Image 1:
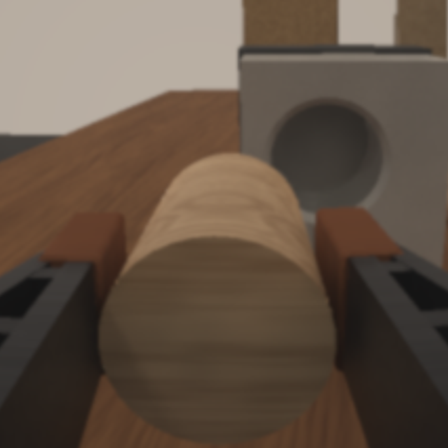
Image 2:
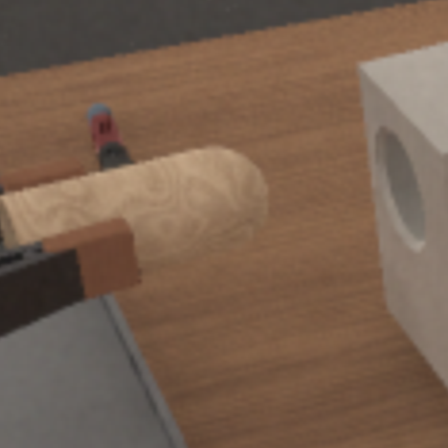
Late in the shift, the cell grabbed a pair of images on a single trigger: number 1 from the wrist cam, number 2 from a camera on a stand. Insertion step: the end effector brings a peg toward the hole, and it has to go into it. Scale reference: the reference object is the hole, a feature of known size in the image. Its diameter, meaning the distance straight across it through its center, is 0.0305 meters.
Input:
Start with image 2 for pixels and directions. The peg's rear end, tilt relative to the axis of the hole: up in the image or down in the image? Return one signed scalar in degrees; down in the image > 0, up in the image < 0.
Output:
-1
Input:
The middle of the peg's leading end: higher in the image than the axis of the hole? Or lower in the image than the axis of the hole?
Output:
higher
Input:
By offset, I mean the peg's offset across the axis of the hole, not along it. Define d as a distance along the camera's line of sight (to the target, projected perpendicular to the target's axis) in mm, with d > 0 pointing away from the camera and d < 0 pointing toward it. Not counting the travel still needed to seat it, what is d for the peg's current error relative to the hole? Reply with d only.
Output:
21.9
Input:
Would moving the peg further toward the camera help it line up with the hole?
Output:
Yes
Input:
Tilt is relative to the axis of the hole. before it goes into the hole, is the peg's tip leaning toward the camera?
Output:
no
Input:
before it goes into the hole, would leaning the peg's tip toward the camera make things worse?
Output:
no
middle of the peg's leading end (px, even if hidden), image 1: [231, 206]
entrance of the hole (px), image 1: [327, 162]
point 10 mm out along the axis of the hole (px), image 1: [331, 171]
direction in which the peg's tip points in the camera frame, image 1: [0.08, -0.15, 0.99]
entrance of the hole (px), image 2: [399, 188]
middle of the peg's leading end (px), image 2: [264, 188]
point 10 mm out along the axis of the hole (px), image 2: [364, 198]
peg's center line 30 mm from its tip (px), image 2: [155, 215]
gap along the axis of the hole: 29.8 mm
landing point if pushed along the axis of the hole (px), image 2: [368, 160]
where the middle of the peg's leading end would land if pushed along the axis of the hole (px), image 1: [238, 173]
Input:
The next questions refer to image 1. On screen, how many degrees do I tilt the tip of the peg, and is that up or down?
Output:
2°, up
